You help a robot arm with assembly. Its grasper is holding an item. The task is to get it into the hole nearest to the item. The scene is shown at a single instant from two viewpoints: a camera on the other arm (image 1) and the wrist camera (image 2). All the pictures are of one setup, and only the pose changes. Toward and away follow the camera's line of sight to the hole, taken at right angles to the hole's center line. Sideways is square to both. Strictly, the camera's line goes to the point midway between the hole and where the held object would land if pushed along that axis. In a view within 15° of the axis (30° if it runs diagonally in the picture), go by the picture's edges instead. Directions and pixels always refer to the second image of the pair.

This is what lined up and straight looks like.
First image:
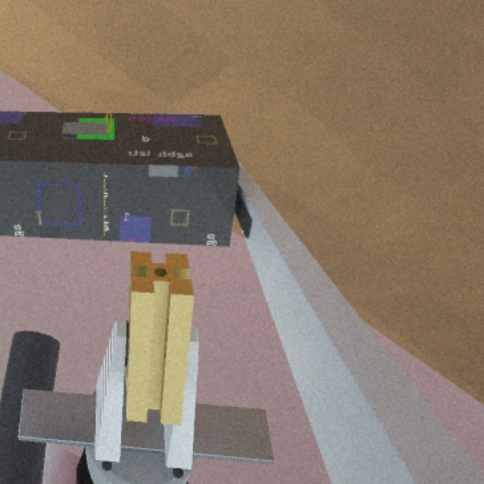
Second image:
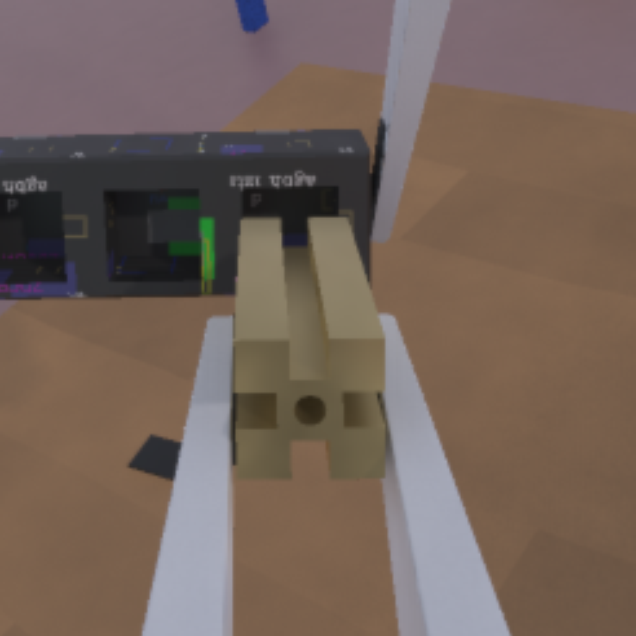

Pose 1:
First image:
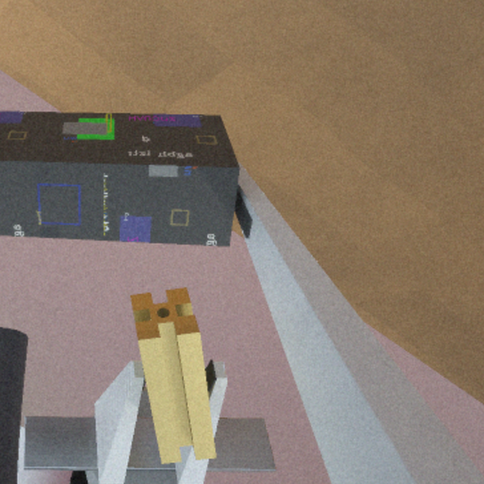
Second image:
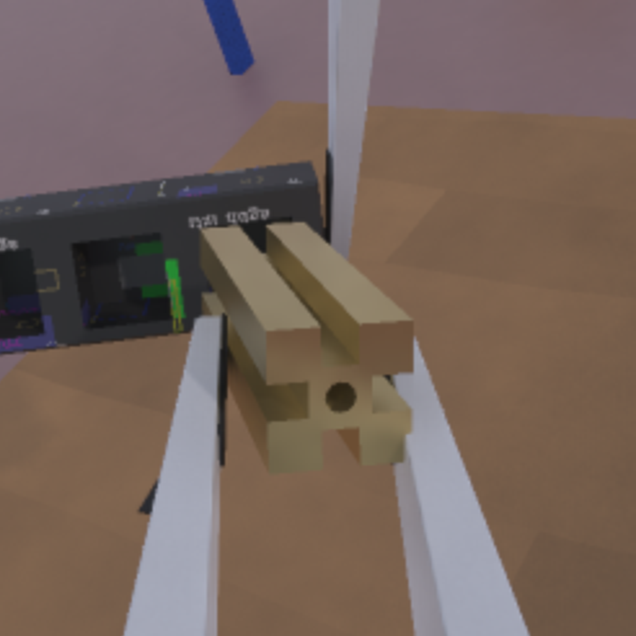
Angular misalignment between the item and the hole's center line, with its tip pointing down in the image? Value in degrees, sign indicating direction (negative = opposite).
1

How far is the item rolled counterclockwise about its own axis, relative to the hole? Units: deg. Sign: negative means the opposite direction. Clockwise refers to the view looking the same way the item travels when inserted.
-6

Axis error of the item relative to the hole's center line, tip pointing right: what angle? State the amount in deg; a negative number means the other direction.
-10

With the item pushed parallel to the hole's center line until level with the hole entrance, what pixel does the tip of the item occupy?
(251, 233)

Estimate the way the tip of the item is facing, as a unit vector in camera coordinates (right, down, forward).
[-0.15, -0.17, 0.97]

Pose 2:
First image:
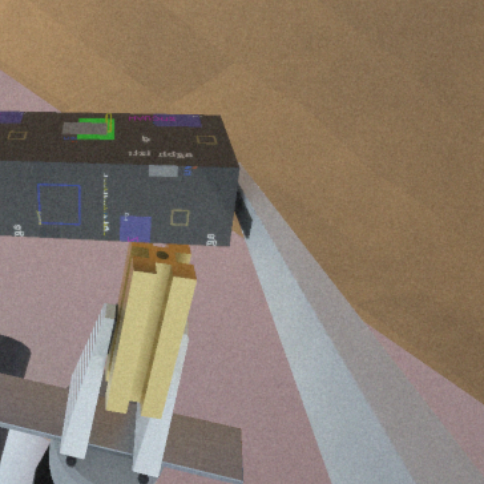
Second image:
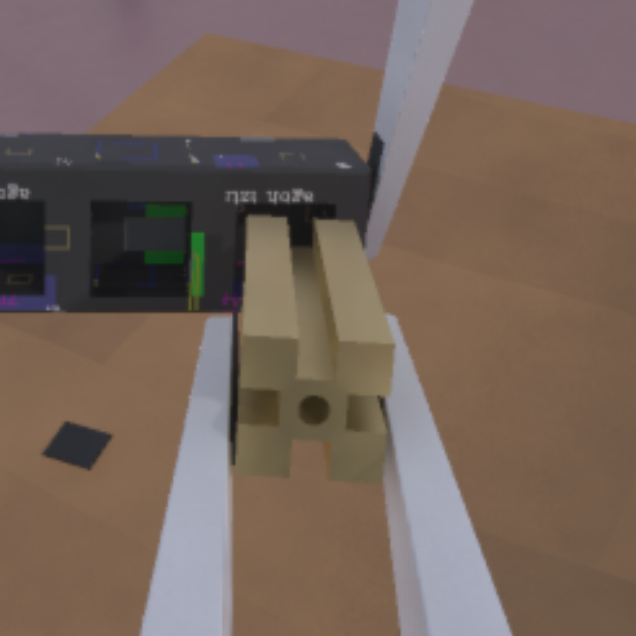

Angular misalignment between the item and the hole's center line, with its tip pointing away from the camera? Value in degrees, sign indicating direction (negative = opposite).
5

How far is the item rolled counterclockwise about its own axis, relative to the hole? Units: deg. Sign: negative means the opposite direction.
-1

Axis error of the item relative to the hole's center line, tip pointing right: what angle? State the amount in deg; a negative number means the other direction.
5

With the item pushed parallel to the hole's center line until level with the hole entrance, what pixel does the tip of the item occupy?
(284, 241)

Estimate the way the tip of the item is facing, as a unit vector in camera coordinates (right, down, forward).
[0.03, -0.22, 0.98]

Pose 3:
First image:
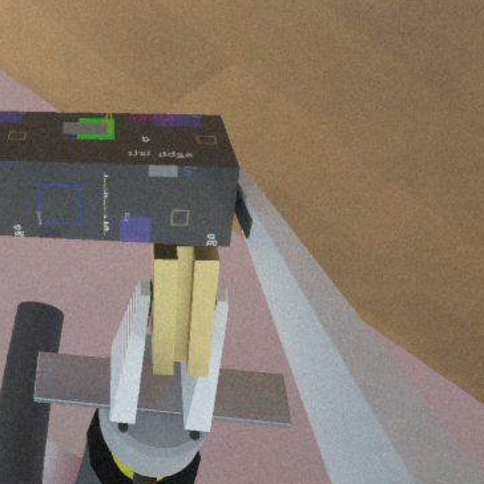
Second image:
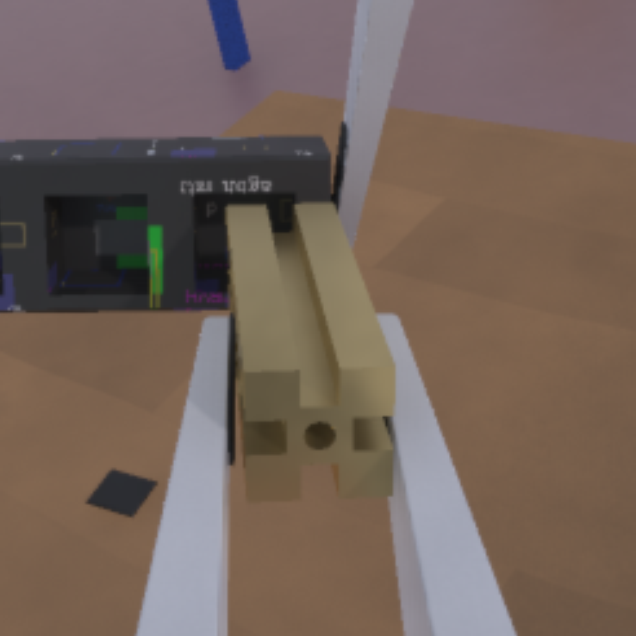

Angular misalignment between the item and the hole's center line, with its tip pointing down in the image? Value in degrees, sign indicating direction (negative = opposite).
-8

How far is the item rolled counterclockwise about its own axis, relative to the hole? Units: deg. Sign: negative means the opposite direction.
0

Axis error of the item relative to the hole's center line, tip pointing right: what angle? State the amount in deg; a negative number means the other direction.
-3

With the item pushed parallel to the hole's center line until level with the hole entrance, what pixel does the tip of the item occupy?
(278, 241)

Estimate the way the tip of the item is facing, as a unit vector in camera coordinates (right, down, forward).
[-0.03, -0.32, 0.95]
